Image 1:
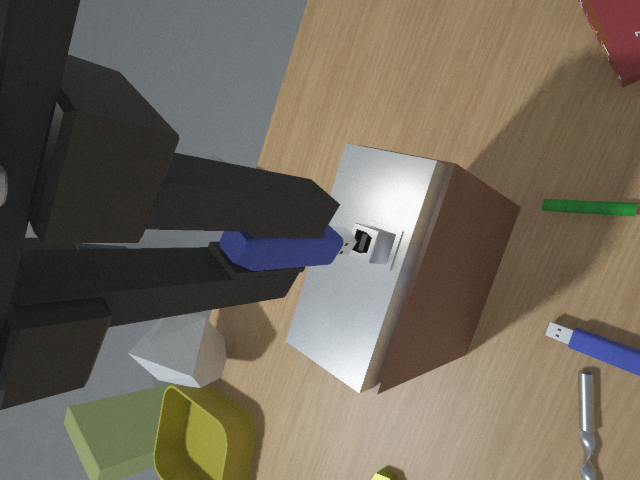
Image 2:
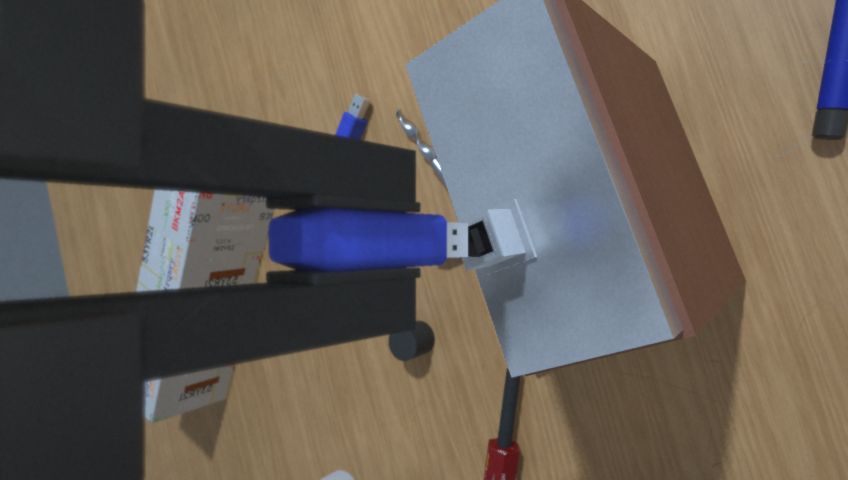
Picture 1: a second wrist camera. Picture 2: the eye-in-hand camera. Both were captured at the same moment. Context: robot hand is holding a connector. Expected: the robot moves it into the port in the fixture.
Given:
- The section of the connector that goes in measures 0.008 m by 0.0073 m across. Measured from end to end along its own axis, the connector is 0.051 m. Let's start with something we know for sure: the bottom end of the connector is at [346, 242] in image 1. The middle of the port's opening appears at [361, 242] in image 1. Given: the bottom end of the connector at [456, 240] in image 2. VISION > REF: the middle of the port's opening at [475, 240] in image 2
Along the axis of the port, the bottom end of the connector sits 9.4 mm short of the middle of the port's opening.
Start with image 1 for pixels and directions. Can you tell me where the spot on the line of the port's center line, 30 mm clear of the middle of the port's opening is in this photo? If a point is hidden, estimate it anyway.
[309, 234]
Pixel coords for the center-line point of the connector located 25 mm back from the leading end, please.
[300, 242]
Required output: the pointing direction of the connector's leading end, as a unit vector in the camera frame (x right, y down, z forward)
[0.62, 0.00, 0.78]
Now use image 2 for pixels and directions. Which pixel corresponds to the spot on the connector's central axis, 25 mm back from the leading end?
[386, 239]
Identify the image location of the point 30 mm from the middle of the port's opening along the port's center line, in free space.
[405, 249]
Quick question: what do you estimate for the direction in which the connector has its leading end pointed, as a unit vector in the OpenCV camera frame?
[0.62, 0.00, 0.78]
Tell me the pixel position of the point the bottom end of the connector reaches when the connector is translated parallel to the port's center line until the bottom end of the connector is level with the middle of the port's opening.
[475, 237]
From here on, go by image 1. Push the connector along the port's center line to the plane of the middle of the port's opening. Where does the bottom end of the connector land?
[360, 244]
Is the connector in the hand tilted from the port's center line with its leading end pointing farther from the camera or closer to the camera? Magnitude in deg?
1° farther
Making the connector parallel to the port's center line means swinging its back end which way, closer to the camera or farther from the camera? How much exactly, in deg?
1° farther
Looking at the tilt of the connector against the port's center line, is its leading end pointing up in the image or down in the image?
Up
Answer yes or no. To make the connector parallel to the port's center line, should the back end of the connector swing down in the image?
No
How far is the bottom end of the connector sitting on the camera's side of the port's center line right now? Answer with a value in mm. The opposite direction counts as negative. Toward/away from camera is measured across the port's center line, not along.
0
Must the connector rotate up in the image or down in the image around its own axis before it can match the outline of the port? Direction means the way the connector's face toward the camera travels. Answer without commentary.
Up
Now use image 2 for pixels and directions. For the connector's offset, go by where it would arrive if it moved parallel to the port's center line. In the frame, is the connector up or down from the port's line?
It's up from the line in the frame.
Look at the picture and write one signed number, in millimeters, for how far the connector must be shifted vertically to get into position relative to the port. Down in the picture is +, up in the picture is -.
+1 mm
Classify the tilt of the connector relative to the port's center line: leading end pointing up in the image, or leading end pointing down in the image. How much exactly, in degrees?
4° down
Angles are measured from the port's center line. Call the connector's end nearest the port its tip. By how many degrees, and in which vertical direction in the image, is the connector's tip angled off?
4° down
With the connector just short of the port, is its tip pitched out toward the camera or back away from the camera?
Out toward the camera
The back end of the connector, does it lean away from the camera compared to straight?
Yes
